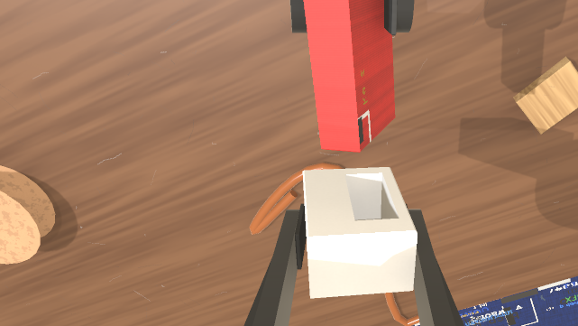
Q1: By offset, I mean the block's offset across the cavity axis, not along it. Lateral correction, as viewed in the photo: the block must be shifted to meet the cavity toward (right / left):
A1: Right
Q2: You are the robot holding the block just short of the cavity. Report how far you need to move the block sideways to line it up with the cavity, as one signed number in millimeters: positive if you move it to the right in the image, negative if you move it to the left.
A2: +2.9 mm
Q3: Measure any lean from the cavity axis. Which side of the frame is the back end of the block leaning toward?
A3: Left
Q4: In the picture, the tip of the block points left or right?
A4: right
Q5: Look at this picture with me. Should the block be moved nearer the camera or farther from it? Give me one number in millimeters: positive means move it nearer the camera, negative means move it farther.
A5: +3.1 mm
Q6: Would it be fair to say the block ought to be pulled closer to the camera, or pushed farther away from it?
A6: pulled
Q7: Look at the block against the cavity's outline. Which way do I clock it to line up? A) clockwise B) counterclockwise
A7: B
